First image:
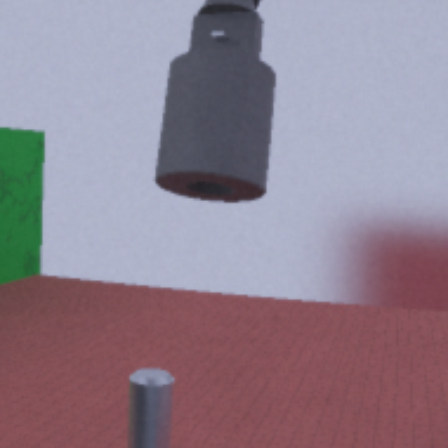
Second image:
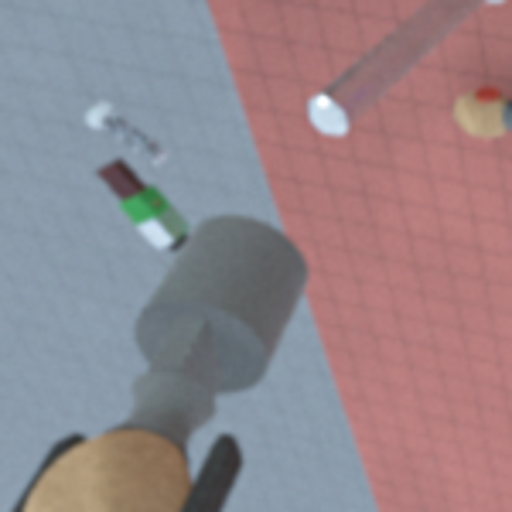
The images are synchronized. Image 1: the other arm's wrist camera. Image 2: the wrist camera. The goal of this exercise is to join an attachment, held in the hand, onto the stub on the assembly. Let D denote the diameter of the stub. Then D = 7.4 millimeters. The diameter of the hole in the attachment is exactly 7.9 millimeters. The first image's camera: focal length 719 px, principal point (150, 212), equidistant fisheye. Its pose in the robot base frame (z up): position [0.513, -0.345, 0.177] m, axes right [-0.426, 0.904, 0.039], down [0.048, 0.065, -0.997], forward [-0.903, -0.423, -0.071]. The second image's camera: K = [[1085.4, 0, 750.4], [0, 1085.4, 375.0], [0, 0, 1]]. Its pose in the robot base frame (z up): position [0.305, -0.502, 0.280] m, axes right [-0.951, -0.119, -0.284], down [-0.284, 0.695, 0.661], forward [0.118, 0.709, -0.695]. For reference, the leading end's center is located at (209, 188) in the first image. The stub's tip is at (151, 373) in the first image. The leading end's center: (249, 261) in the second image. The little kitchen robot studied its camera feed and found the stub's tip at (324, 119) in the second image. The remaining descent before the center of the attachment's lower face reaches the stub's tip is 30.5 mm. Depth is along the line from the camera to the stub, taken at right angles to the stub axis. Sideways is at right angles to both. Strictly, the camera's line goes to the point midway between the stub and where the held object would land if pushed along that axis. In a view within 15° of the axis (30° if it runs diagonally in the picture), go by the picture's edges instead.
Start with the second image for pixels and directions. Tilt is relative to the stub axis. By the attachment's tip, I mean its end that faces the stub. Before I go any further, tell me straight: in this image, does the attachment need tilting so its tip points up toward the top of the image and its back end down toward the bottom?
No
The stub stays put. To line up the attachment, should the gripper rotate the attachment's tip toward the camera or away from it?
Rotate the tip 12° toward the camera.
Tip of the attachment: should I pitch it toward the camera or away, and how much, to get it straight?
Toward, 12°
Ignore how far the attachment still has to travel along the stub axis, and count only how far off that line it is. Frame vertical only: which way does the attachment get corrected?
Toward the top
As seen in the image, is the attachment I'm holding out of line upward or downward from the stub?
downward
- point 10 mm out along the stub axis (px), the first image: (154, 314)
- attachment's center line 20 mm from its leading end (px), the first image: (222, 74)
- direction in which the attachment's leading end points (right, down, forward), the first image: [-0.13, 0.97, -0.20]
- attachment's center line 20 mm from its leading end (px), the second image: (202, 347)
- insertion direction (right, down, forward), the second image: [0.28, -0.66, 0.70]
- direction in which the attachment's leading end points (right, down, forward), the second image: [0.00, -0.69, 0.72]
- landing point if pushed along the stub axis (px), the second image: (354, 159)
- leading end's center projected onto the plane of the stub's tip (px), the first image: (200, 372)
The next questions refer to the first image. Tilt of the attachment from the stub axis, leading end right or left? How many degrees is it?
5° left
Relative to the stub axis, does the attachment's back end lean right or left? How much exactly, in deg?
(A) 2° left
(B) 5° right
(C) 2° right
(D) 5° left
B
